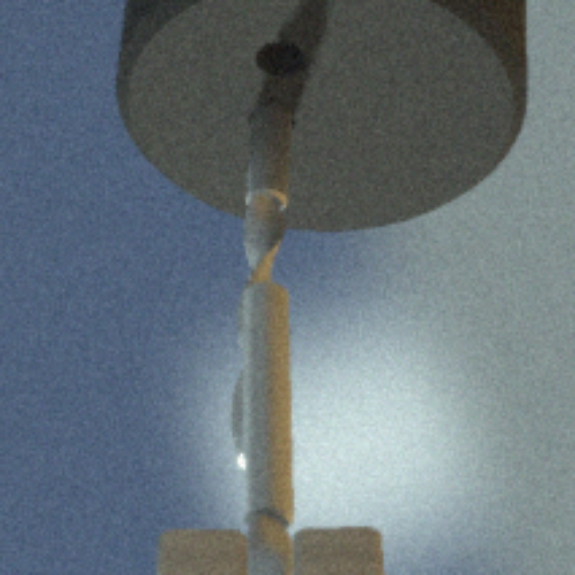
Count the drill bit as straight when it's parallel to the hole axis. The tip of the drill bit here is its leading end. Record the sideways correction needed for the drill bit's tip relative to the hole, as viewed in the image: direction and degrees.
Right, 4°

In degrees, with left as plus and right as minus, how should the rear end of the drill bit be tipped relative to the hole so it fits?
+4°

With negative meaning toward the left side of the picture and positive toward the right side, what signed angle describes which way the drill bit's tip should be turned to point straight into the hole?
+4°

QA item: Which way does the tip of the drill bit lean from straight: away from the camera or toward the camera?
The tip leans 3° away from the camera.
